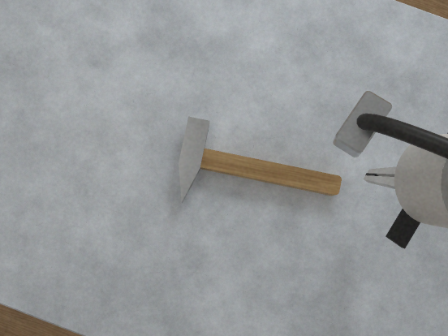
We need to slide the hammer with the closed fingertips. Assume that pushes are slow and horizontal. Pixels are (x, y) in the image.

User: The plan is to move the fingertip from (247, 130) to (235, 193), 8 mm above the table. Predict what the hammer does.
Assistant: It slides, and turns clockwise by about 40° (seen from above).

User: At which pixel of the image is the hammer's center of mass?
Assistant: (200, 155)
